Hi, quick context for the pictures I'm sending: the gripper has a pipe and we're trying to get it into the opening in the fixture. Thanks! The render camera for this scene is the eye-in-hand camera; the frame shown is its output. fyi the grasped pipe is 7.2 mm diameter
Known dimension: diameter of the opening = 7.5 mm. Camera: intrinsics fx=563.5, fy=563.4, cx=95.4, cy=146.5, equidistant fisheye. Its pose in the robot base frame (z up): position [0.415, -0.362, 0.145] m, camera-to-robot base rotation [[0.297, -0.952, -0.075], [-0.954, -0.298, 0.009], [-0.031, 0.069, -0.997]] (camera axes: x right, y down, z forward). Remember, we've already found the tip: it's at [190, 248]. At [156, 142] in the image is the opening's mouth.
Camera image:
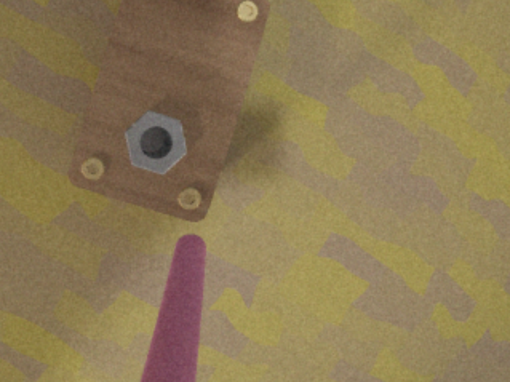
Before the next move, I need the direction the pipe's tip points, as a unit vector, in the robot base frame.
[0.11, -0.15, -0.98]
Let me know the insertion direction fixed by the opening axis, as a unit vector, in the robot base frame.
[0.00, 0.00, -1.00]
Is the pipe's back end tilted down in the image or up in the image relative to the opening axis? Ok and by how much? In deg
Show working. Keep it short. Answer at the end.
Tip at [190, 248]
50 mm back along its center line: [173, 350]
If it were straight, that would be at [235, 331]
The difference has a component of 19.2 px down in the image
At about 6.14 px/mm, that's 19.2 / 6.14 = 3.1 mm
Its back end leans asin(3.1 / 50) = 4° that way, so its tip points up in the image
Answer: Down, 4 degrees
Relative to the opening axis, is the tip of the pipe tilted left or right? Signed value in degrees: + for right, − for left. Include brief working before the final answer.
Tip at [190, 248]
50 mm back along its center line: [173, 350]
If it were straight, that would be at [235, 331]
The difference has a component of 59.4 px left
At about 6.7 px/mm, that's 59.4 / 6.7 = 8.9 mm
Its back end leans asin(8.9 / 50) = 10° that way, so its tip points right
Answer: 10
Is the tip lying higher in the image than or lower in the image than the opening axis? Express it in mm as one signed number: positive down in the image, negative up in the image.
24.3
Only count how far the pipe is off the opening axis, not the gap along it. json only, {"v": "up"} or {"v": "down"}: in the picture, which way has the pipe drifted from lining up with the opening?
{"v": "down"}
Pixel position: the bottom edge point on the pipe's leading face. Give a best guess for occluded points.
[190, 263]
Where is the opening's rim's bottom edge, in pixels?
[156, 159]
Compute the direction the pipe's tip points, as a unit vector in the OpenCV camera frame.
[0.21, -0.13, 0.97]
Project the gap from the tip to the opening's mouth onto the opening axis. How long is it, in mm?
Can't tell exactly when looking along the axis: probably 0 to 5 mm. A look from the side would help.
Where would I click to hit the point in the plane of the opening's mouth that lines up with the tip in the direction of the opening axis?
[189, 246]
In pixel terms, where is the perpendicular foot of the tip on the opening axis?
[157, 143]
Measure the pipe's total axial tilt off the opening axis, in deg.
11 degrees
